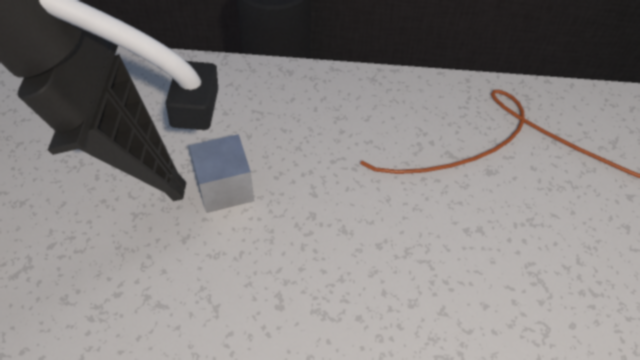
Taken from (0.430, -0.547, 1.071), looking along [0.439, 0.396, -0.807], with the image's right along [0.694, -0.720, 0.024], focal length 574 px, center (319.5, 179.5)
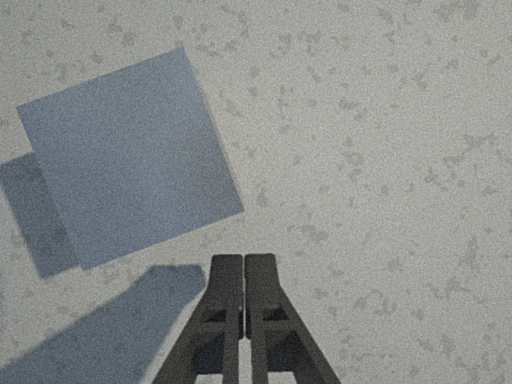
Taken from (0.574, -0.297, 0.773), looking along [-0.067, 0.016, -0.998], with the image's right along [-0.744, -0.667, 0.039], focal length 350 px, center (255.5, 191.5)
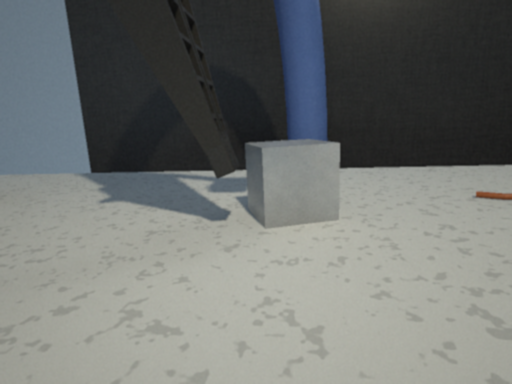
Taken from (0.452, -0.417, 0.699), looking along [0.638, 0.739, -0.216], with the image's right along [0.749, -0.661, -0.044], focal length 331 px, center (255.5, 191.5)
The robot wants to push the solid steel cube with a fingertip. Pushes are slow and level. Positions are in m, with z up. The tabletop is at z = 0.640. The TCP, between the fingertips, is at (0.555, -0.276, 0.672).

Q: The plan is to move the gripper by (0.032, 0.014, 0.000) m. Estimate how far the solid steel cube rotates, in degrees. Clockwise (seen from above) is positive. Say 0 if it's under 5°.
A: 21
